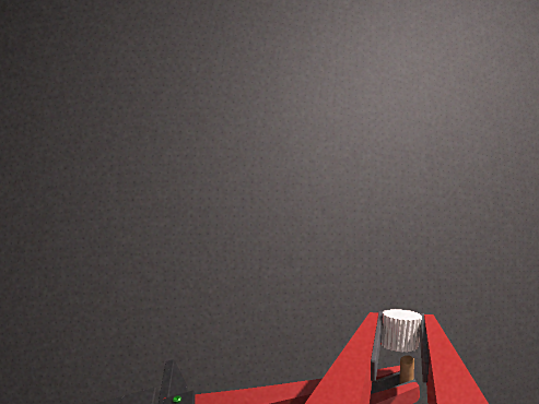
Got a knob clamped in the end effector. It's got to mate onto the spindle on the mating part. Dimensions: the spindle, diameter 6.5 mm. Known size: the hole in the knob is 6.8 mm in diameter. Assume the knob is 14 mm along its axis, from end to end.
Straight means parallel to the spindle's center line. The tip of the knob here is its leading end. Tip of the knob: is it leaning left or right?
Left.

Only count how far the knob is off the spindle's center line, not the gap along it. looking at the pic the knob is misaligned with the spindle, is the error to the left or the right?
to the left

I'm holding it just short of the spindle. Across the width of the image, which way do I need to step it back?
To the right.

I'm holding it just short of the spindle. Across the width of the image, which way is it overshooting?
To the left.

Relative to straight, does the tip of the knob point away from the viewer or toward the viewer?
toward
